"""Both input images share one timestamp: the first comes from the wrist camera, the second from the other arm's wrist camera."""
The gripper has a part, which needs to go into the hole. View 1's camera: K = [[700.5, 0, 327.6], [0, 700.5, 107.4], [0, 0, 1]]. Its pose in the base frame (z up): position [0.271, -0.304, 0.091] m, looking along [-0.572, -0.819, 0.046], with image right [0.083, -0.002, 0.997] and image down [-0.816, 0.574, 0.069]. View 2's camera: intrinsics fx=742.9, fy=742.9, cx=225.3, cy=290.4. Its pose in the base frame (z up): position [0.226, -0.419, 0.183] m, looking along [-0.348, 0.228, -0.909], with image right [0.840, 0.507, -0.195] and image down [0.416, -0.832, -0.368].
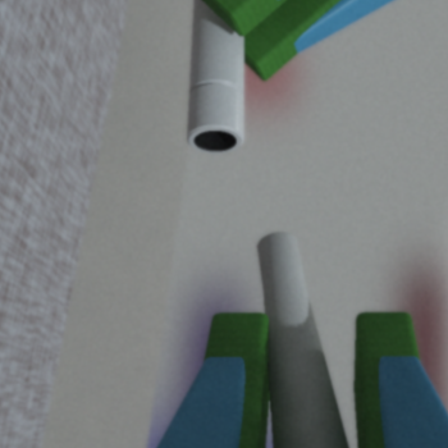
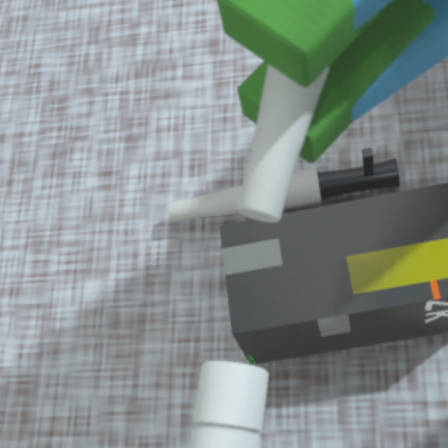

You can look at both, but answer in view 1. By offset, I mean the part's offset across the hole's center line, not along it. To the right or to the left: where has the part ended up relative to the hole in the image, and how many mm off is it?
To the right, 10.2 mm
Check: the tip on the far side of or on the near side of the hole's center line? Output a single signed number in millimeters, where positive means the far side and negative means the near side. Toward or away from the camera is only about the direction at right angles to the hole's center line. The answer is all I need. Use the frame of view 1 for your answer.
-2.8
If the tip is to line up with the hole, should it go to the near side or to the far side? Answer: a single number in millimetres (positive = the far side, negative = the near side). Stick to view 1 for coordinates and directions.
2.8
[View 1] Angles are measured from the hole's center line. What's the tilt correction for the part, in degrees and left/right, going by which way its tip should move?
6° right
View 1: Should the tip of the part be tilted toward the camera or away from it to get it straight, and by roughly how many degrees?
Toward the camera, 9°
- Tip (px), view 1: (276, 242)
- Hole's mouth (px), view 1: (215, 141)
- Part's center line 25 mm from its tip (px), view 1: (302, 399)
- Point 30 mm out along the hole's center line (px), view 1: (211, 309)
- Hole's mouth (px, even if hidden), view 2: (235, 367)
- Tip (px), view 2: (257, 215)
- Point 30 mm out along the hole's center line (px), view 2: (260, 182)
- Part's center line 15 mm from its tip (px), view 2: (284, 117)
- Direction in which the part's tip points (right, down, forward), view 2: [-0.26, 0.96, -0.10]
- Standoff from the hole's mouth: 20.4 mm
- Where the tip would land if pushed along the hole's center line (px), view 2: (239, 355)
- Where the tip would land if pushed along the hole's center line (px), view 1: (273, 132)
